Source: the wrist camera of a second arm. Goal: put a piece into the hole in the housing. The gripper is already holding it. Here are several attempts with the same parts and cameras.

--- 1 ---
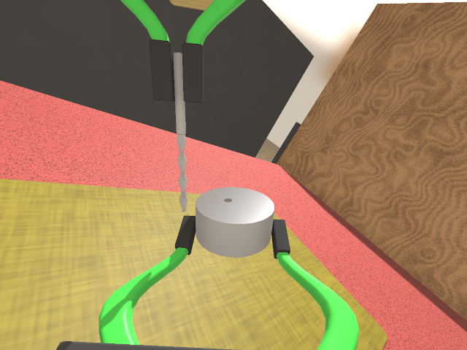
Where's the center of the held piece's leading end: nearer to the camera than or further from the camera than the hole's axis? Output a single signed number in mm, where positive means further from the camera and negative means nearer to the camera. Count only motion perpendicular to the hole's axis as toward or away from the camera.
-11.7

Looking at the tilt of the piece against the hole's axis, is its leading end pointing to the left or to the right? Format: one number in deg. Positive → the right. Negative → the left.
0

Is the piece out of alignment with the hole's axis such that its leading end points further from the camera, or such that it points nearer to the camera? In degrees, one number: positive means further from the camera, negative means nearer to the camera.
0

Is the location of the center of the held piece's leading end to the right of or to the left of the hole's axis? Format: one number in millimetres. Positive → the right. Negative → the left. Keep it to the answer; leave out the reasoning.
-22.0
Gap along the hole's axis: 0.7 mm

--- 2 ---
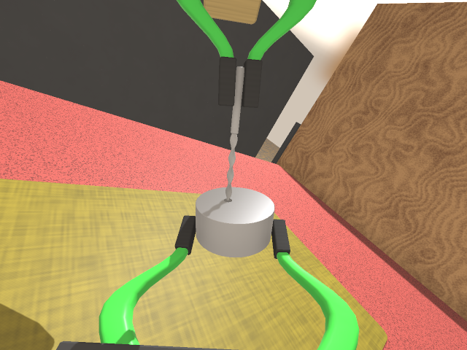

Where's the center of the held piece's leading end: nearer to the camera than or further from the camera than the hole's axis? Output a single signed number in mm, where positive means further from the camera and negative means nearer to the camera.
1.1

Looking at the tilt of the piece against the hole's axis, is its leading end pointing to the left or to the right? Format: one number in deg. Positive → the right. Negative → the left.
-2

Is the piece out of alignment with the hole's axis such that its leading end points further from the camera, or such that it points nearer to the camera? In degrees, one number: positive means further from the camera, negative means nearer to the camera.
0

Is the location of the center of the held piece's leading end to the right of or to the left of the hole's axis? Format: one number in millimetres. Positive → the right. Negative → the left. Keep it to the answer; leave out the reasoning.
-0.1
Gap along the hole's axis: 0.2 mm

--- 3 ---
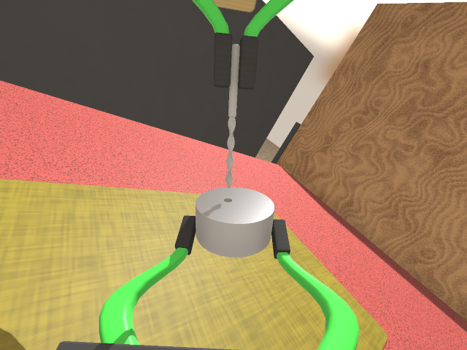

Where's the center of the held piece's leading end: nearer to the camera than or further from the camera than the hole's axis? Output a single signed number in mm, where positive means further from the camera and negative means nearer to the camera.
0.0

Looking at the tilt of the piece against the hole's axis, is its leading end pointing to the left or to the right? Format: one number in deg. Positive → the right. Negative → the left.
0

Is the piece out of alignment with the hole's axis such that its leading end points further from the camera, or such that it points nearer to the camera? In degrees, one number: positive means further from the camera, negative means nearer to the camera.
0

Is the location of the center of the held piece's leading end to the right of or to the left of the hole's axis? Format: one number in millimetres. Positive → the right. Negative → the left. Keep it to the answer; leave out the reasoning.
0.0
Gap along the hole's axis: 8.0 mm

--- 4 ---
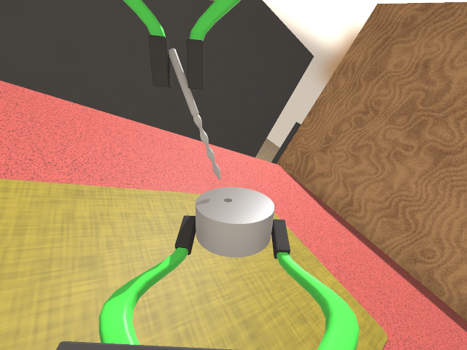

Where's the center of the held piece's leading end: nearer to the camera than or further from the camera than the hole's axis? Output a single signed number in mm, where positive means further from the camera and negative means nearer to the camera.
6.8

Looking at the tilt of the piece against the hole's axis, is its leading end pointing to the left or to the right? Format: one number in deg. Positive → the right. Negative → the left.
21

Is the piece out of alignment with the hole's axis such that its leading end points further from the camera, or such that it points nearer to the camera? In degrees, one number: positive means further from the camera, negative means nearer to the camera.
1

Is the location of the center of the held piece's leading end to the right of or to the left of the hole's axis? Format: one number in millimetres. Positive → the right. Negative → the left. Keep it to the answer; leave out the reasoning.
-5.1
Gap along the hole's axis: 9.9 mm

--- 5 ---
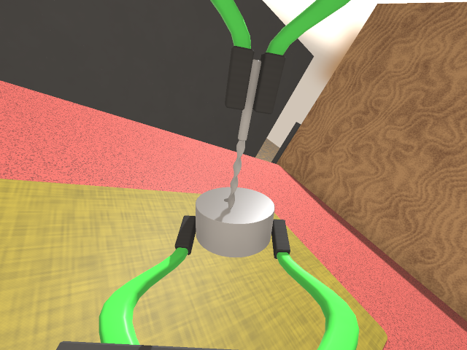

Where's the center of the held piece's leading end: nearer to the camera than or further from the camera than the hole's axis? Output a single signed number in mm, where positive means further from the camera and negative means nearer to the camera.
-9.0

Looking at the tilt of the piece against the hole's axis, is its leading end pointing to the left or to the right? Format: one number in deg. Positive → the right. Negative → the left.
-6

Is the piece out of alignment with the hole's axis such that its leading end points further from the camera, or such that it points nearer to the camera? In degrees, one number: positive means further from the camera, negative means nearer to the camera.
9

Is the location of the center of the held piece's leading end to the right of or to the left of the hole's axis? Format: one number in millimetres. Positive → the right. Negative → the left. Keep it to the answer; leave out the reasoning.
1.1
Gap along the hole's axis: 0.6 mm

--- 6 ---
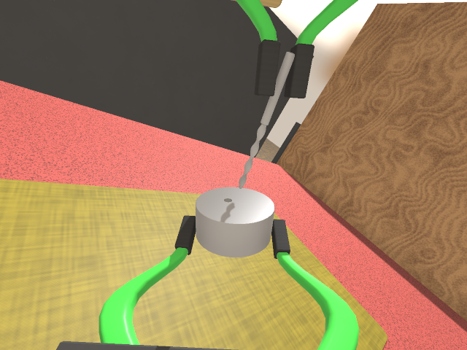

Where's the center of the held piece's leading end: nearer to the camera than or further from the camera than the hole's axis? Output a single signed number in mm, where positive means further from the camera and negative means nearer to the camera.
1.8

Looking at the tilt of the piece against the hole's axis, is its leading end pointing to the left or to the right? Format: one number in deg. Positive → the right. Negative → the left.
-14

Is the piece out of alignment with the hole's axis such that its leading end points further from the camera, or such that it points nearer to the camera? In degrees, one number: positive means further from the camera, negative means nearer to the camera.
9

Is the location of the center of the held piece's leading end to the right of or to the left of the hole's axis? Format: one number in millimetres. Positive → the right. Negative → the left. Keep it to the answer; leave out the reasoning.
6.1
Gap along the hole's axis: 7.4 mm

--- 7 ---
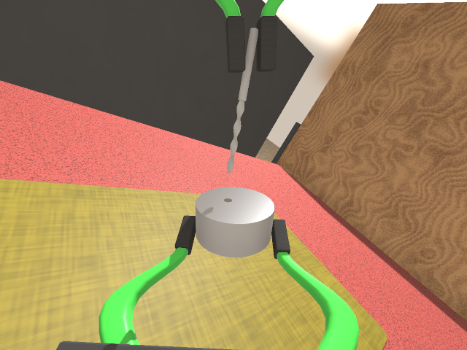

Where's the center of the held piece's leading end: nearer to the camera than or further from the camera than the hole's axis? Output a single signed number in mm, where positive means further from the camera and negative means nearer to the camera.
2.1

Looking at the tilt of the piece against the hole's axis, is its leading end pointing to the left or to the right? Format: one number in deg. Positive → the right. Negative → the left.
-7

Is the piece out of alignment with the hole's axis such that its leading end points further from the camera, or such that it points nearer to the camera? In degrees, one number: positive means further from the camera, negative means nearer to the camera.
-1

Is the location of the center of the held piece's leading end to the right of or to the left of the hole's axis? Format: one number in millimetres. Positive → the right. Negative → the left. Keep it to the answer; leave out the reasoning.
-0.1
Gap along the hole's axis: 15.6 mm
